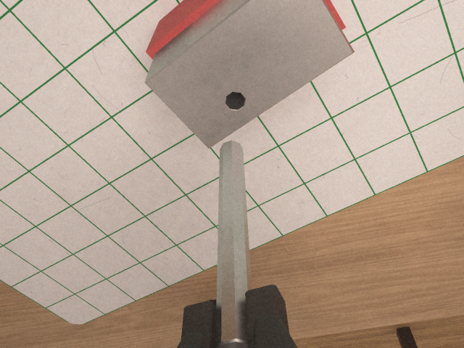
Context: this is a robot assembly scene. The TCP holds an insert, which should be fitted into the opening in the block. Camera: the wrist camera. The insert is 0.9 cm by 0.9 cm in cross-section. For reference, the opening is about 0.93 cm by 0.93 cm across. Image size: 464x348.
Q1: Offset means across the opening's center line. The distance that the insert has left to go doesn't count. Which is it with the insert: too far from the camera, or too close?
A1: Too far from the camera, 1 mm.

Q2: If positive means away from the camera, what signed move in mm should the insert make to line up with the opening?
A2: -1 mm

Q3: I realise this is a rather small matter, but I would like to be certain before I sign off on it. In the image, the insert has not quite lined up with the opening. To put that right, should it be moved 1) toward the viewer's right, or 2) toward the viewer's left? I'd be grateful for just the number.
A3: 1
